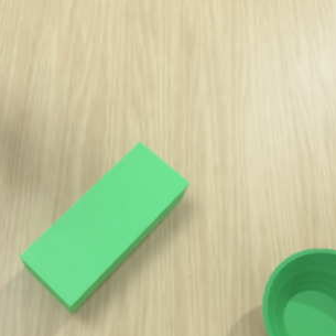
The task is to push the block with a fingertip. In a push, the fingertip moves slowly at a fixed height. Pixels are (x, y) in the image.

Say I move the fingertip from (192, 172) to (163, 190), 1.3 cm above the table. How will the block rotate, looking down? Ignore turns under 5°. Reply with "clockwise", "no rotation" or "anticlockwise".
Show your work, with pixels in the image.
In the image, it goes mostly left.
The center of mass is at (106, 225).
The push's line passes through the center of mass.
Pushing left, through the center of mass, slides it with almost no turn.
Answer: no rotation
